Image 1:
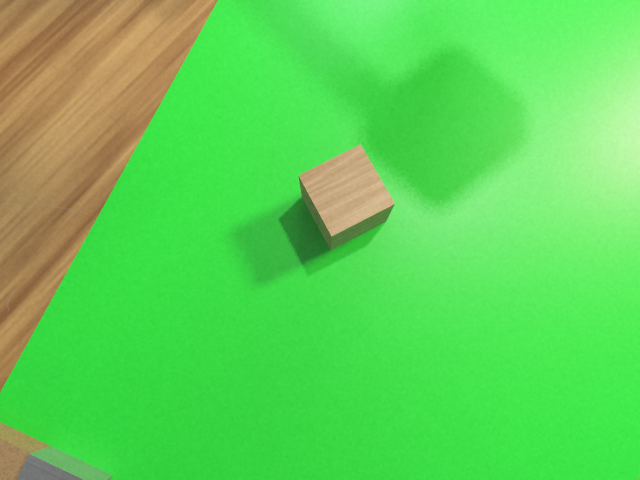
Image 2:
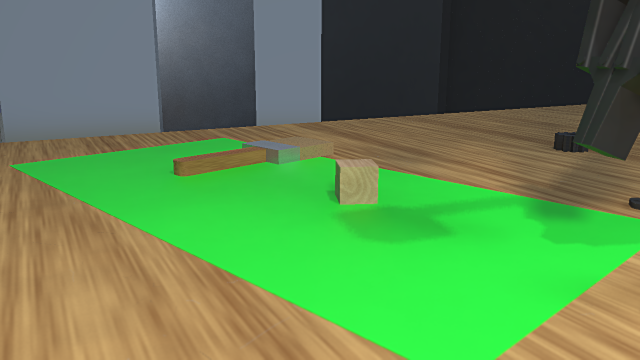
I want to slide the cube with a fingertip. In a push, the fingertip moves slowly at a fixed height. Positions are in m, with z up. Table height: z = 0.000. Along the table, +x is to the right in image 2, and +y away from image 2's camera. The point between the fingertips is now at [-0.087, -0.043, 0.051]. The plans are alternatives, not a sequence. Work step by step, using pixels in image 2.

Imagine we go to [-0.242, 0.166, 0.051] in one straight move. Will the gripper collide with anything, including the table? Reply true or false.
Path of the gripper's tip: [598, 151] to [299, 107]
Height above the table: 0.051 m to 0.051 m
Nothing is in the way.
Answer: false

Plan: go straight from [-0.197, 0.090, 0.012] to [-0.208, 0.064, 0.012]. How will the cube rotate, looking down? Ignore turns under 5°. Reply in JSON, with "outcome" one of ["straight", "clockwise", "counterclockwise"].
Center of mass: [356, 181]
Path: [356, 170] to [342, 178]
Looking along the push, its line passes 0.012 m right of the center of mass.
Pushing on the right turns it counterclockwise.
Answer: {"outcome": "counterclockwise"}

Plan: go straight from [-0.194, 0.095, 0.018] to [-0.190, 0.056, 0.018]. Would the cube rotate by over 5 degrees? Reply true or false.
Center of mass: [356, 181]
Path: [360, 161] to [370, 173]
Looking along the push, its line passes 0.010 m left of the center of mass.
Pushing on the left turns it clockwise.
Answer: true

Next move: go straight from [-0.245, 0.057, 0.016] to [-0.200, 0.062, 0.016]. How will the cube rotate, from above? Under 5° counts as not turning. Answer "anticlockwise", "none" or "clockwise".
Center of mass: [356, 181]
Path: [289, 175] to [355, 174]
Looking along the push, its line passes 0.006 m left of the center of mass.
Pushing on the left turns it clockwise.
Answer: clockwise

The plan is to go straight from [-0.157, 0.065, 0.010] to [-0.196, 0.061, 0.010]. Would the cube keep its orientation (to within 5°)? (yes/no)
Center of mass: [356, 181]
Path: [416, 181] to [360, 183]
Looking along the push, its line passes 0.005 m right of the center of mass.
Pushing on the right turns it counterclockwise.
Answer: no

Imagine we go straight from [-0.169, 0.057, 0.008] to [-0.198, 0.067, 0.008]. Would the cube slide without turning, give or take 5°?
Center of mass: [356, 181]
Path: [400, 187] to [357, 183]
Looking along the push, its line passes 0.011 m right of the center of mass.
Pushing on the right turns it counterclockwise.
Answer: No.

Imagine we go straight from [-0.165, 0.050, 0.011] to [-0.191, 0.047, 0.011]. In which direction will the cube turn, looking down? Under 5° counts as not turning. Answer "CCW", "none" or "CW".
Center of mass: [356, 181]
Path: [408, 185] to [369, 186]
Looking along the push, its line passes 0.009 m left of the center of mass.
Pushing on the left turns it clockwise.
Answer: CW

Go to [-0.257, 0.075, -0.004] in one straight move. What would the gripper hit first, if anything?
Path of the gripper's tip: [598, 151] to [275, 197]
Height above the table: 0.051 m to -0.004 m
After 0.139 m, a finger hits the cube at [378, 166].
Answer: The cube
